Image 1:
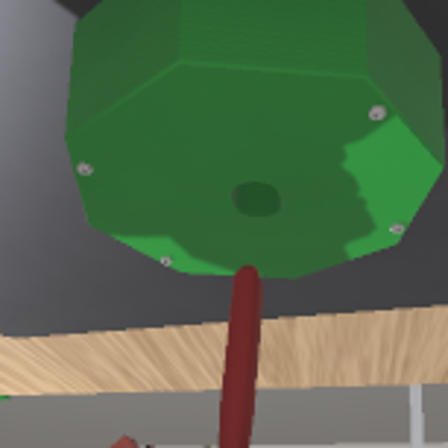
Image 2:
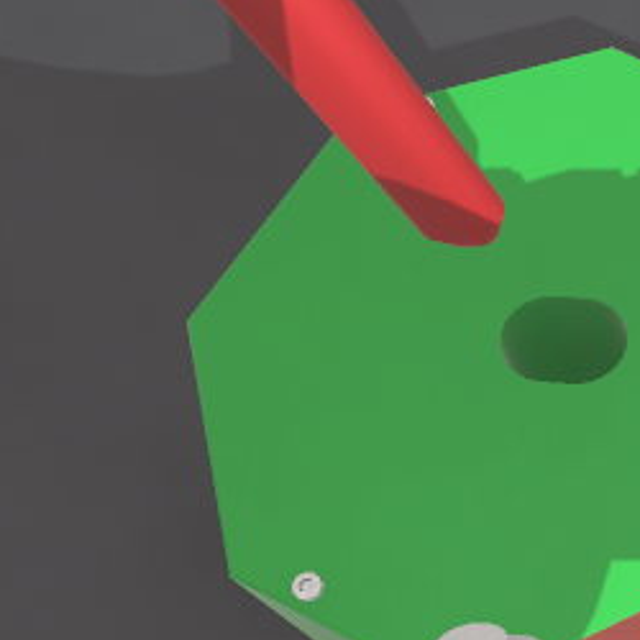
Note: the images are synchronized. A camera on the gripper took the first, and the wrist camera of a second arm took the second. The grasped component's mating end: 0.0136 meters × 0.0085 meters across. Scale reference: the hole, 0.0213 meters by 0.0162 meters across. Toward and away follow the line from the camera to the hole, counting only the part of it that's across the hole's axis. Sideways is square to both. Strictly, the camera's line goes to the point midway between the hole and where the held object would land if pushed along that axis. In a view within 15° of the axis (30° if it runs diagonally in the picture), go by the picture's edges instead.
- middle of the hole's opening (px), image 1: (256, 200)
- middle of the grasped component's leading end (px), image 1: (249, 272)
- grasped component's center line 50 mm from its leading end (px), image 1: (236, 412)
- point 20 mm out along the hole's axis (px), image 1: (255, 254)
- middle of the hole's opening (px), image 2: (563, 339)
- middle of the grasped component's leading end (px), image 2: (474, 231)
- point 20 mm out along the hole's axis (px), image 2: (534, 272)
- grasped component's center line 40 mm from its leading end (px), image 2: (313, 33)
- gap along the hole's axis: 29.7 mm
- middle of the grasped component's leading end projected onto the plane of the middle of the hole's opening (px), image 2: (524, 335)
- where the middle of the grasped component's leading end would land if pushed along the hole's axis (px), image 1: (251, 189)
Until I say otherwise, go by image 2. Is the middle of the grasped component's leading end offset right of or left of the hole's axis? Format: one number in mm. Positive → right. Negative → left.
-5.6
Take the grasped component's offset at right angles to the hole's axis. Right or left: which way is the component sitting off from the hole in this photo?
left
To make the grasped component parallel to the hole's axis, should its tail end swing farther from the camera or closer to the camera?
closer
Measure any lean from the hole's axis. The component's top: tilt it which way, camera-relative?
Toward the camera.
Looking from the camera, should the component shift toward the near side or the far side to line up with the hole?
Near side
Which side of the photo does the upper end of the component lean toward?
The left.
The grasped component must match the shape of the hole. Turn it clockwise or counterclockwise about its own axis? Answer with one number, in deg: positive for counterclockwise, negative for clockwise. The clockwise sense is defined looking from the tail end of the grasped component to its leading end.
2
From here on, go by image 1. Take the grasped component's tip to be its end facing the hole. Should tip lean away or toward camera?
toward
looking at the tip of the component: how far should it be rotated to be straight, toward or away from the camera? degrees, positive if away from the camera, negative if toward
-11°
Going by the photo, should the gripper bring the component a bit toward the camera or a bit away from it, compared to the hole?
A bit away from the camera, 6.3 mm.
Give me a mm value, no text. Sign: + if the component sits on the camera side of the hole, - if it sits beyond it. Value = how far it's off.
6.3
